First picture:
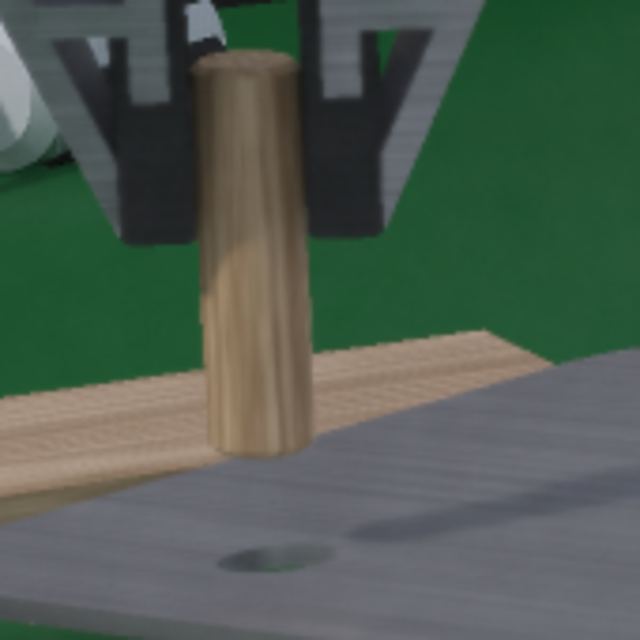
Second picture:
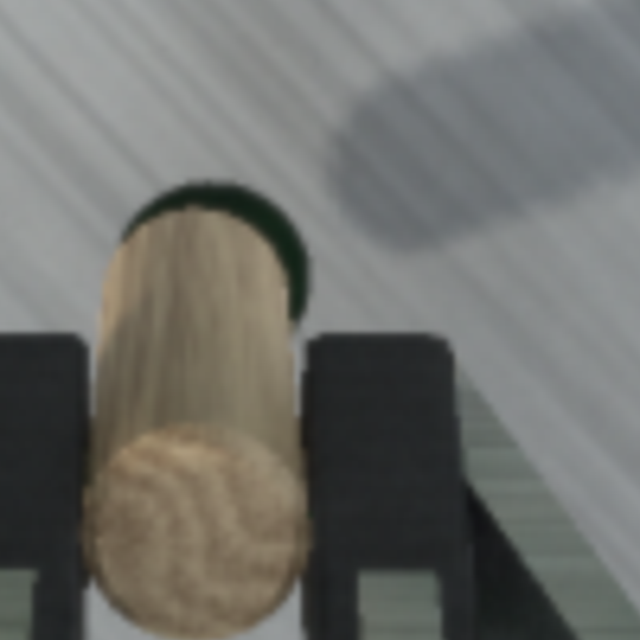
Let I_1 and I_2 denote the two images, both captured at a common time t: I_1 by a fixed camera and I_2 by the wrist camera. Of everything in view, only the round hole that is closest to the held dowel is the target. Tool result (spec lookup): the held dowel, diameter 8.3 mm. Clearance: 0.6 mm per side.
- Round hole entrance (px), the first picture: [278, 558]
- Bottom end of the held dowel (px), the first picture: [262, 446]
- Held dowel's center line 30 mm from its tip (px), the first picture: [245, 70]
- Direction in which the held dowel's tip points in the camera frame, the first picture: [-0.01, 0.96, 0.28]
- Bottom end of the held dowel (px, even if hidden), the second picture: [194, 295]
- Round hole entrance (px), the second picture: [211, 279]
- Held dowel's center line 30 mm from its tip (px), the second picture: [195, 531]
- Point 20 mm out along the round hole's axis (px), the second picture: [187, 378]
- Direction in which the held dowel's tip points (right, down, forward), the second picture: [-0.01, -0.16, 0.99]
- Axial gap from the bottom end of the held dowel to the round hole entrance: 8.8 mm
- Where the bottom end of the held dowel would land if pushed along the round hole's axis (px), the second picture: [204, 256]
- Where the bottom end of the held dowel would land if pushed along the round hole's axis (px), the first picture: [273, 555]

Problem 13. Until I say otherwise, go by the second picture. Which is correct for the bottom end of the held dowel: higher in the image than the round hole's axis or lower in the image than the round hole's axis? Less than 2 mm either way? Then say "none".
none

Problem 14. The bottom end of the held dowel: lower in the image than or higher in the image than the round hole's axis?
Higher

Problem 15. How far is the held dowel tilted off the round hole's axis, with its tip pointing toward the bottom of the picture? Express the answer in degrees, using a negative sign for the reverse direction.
-4

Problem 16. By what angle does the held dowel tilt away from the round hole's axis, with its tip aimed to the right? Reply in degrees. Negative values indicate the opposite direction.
-3

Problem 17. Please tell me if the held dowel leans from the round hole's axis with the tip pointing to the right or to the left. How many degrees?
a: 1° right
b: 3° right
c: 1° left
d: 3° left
d

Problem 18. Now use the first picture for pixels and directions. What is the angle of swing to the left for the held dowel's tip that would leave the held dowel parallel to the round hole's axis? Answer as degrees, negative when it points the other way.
-3

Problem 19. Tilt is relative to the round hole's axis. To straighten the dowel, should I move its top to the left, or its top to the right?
Top to the left
